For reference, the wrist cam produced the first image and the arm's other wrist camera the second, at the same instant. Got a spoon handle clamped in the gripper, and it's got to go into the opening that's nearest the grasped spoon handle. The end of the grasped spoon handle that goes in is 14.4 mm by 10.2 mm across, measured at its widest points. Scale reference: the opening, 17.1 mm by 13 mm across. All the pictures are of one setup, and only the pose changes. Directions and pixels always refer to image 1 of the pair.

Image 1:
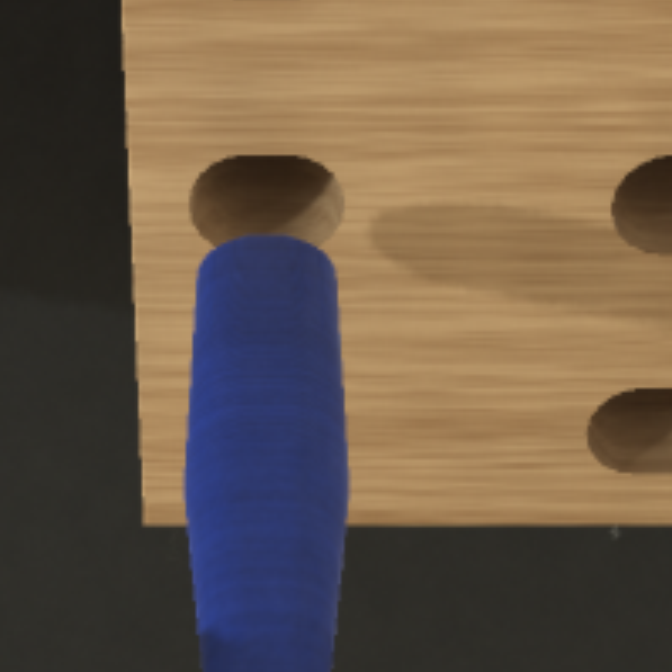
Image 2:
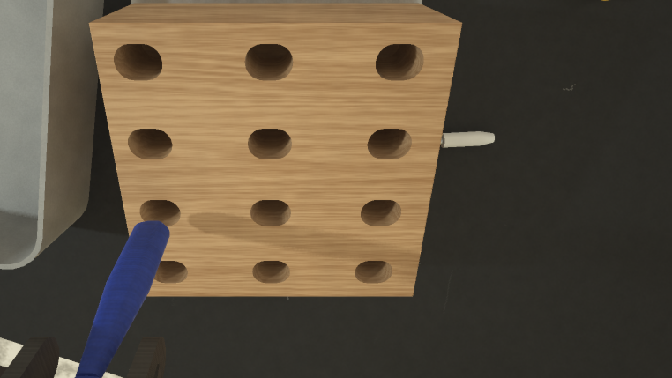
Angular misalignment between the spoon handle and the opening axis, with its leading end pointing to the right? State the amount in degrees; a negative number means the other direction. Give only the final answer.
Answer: 0
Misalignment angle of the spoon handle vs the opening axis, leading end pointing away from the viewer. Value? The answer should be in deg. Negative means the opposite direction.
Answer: 0
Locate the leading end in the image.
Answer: x=266, y=258
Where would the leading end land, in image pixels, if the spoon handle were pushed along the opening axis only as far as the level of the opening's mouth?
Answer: x=266, y=205
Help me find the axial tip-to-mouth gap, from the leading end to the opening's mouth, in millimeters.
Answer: 10.2 mm

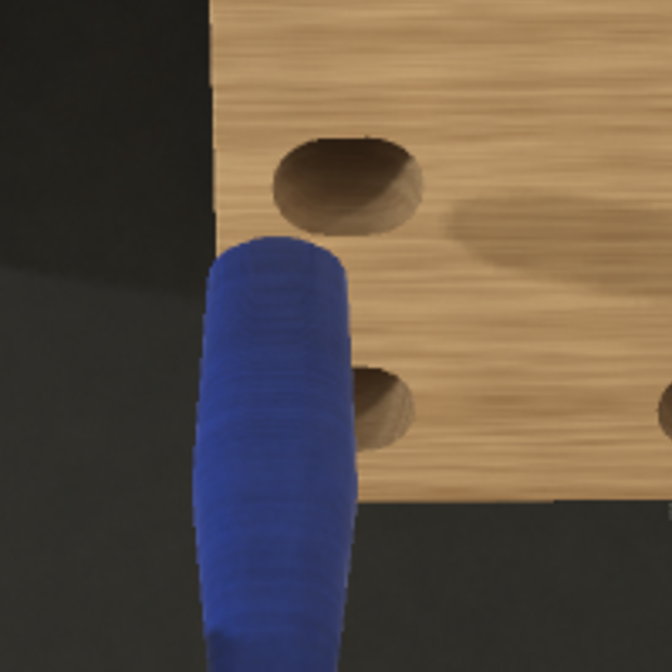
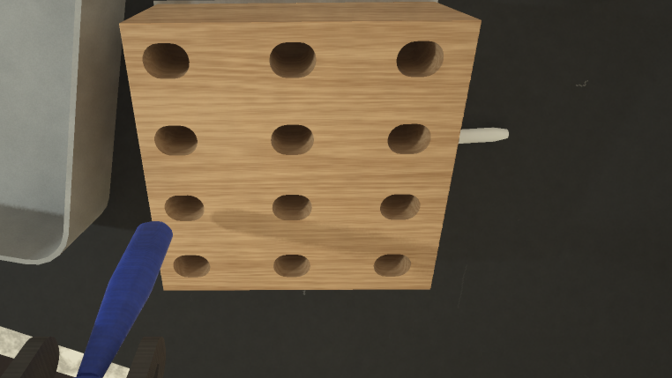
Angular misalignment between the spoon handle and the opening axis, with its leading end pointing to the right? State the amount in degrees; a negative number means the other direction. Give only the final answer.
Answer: 1
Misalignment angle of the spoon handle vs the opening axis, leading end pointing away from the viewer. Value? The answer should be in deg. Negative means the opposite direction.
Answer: 0
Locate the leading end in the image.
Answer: x=277, y=261
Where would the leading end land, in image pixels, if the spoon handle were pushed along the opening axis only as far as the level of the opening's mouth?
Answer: x=277, y=184
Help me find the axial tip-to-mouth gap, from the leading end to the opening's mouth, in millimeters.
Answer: 15.3 mm

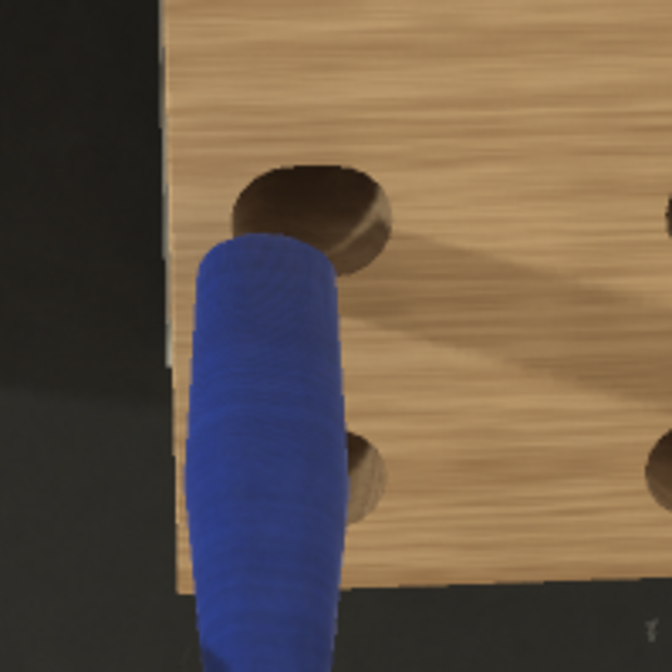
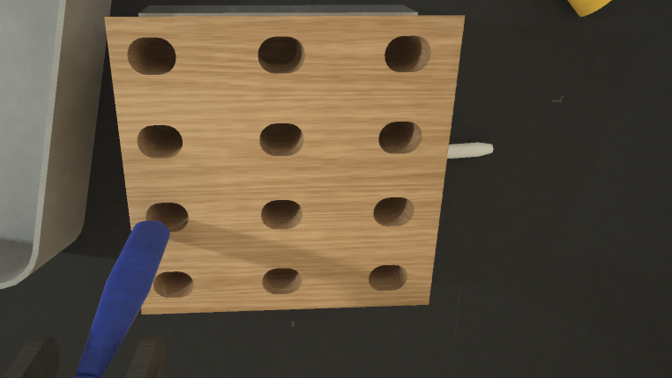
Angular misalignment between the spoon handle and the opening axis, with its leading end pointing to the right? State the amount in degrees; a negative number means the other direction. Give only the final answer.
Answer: 4
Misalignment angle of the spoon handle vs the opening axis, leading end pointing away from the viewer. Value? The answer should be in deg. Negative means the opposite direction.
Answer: -8
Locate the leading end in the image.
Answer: x=266, y=258
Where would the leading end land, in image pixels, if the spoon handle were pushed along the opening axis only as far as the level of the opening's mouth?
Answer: x=265, y=247
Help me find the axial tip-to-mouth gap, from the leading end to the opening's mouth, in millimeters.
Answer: 2.7 mm

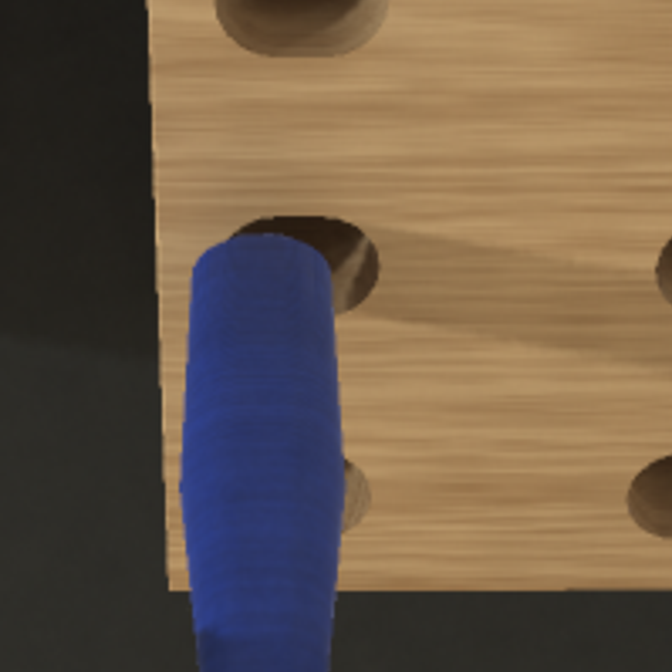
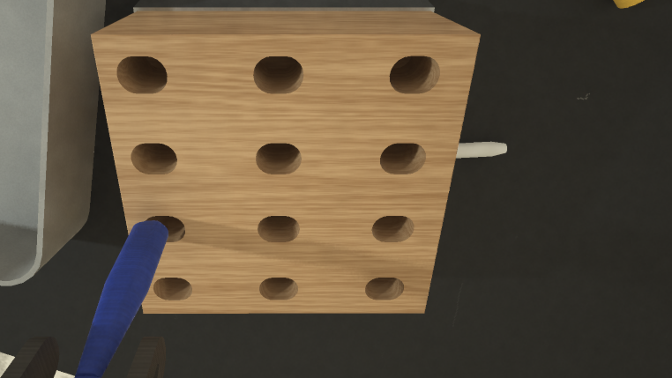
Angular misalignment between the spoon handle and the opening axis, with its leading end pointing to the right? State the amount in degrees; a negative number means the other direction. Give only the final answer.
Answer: 0
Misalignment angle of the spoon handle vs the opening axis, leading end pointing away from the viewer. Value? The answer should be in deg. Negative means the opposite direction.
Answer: 0
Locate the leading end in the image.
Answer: x=261, y=258
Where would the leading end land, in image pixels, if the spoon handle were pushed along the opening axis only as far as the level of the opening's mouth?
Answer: x=261, y=249
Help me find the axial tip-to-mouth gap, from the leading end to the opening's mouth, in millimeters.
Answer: 1.6 mm

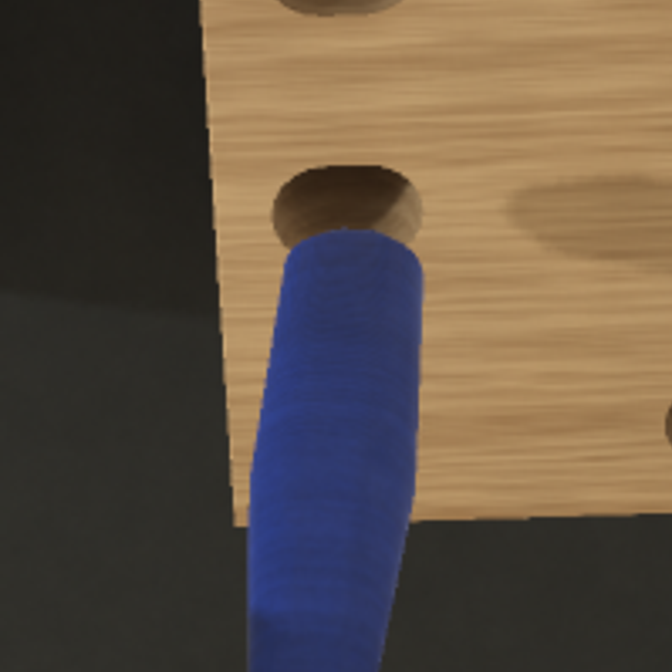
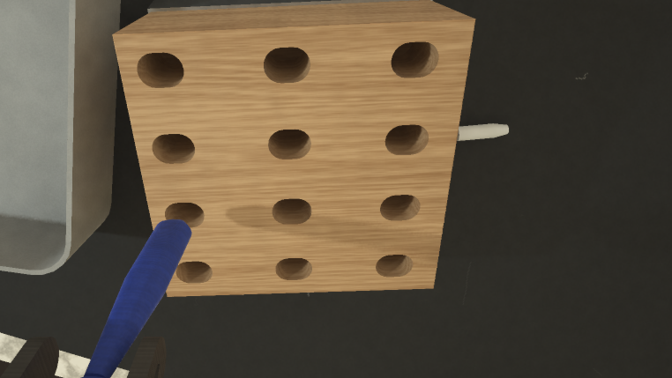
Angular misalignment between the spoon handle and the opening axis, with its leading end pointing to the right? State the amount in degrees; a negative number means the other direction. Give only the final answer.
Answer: 6
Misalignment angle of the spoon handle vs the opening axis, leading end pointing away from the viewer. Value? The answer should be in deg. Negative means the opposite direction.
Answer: 0
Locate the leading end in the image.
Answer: x=355, y=253
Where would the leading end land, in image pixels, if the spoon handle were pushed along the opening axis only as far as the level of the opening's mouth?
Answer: x=349, y=178
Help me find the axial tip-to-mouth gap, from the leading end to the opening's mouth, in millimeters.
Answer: 14.7 mm
